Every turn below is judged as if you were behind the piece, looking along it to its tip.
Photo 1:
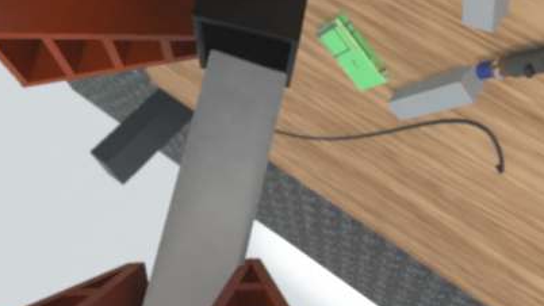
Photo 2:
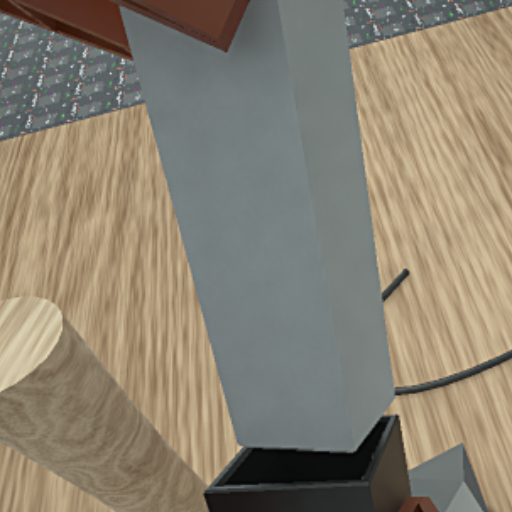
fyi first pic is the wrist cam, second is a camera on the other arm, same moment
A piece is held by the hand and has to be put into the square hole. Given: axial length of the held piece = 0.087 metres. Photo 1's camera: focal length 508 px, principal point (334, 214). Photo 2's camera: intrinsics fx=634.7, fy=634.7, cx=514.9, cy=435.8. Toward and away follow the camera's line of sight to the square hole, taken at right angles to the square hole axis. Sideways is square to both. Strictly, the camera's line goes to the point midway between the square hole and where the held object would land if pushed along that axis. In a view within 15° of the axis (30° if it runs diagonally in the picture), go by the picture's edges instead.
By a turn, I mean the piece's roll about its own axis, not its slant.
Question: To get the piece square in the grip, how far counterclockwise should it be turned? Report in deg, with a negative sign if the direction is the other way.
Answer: 21
